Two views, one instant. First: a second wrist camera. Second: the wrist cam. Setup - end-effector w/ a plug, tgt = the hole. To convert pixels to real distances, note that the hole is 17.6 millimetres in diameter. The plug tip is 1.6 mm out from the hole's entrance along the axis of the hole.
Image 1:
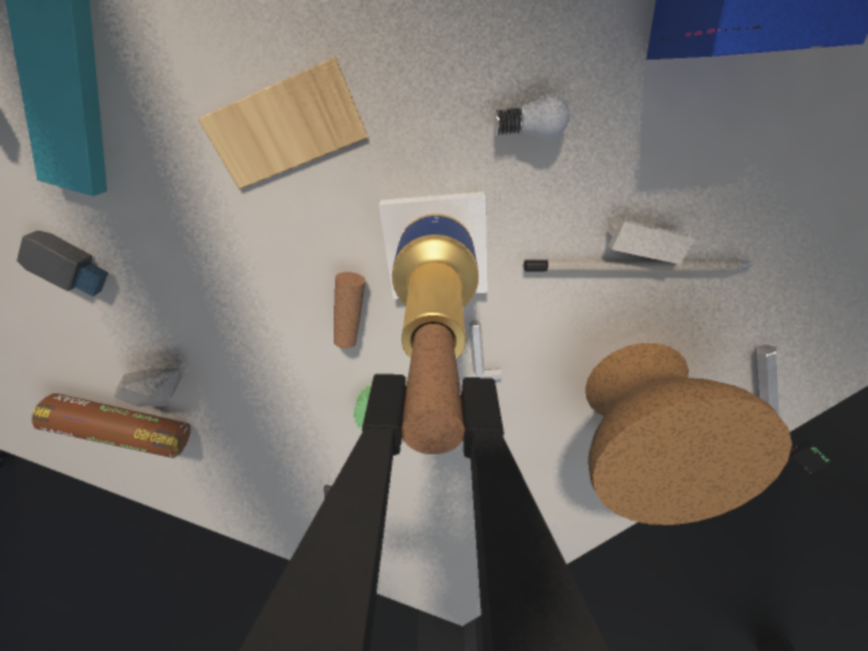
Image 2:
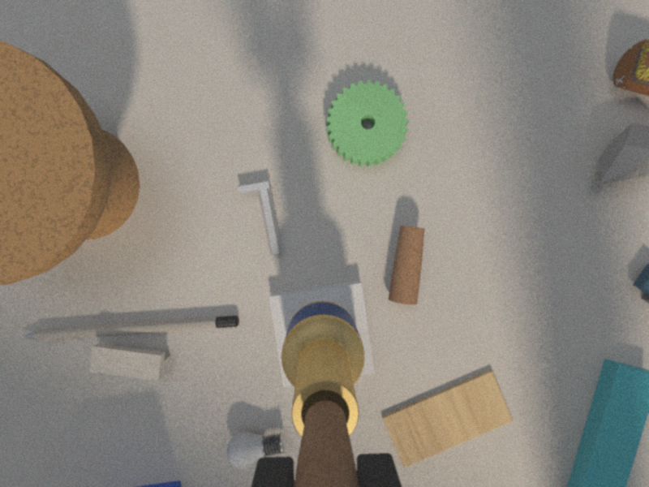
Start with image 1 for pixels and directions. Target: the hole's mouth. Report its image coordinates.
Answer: (433, 341)

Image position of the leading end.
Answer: (433, 340)

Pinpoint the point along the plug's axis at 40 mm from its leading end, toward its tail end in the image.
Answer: (433, 417)

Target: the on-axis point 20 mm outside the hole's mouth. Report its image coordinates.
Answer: (432, 374)

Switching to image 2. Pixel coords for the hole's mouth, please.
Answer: (325, 413)

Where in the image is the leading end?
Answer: (325, 420)

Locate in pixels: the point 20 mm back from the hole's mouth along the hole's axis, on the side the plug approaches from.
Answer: (326, 447)

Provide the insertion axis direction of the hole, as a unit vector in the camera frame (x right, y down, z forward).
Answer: [-0.02, -0.05, 1.00]

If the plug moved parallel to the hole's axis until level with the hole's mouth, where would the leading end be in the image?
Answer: (325, 418)

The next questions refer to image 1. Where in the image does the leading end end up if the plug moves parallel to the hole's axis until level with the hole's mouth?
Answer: (433, 338)

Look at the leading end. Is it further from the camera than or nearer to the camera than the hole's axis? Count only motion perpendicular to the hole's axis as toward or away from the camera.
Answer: Nearer

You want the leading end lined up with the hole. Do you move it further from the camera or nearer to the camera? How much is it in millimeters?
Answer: Further, 2 mm

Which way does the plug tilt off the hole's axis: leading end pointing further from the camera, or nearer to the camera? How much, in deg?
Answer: Nearer, 1°
